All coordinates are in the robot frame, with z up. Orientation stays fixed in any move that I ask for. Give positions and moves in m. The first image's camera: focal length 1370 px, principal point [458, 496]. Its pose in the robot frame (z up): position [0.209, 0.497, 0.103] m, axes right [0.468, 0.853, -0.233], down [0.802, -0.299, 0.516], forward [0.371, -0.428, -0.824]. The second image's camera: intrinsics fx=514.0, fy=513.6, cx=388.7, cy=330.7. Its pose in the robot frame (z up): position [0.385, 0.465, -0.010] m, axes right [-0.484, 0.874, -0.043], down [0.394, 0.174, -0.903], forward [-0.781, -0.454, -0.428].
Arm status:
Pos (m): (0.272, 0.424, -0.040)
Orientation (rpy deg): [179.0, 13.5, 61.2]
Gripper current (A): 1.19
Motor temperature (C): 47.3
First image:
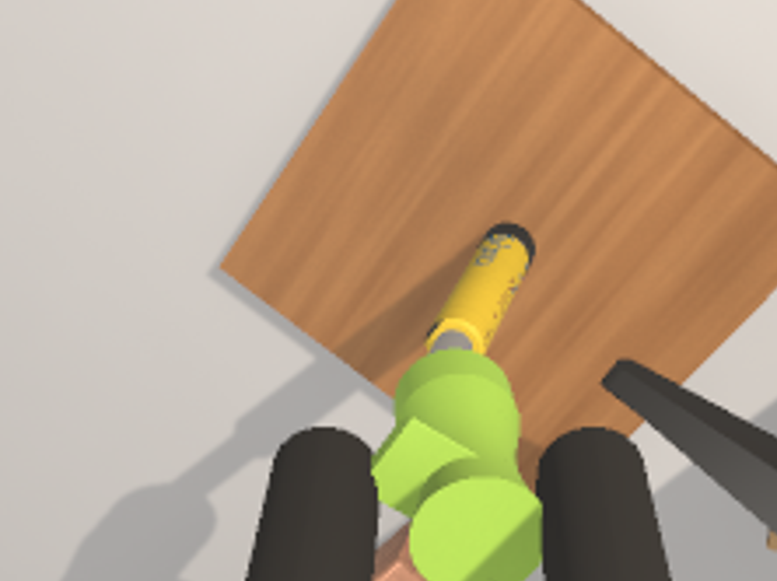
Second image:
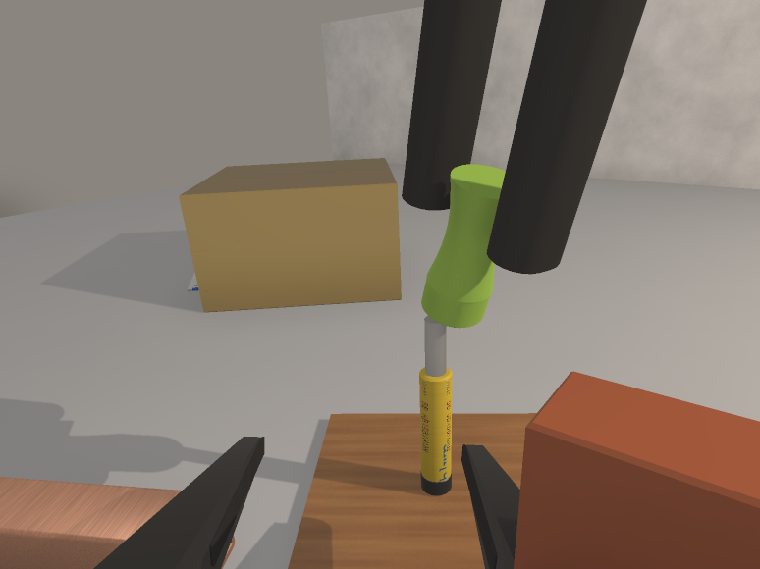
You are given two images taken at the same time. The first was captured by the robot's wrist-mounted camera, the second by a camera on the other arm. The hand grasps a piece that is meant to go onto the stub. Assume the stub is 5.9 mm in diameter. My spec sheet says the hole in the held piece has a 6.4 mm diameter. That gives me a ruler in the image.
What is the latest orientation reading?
[179.0, 13.5, 61.2]
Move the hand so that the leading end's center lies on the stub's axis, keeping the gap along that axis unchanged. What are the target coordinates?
(0.271, 0.419, -0.040)
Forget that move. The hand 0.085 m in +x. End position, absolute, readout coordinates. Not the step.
(0.357, 0.424, -0.040)
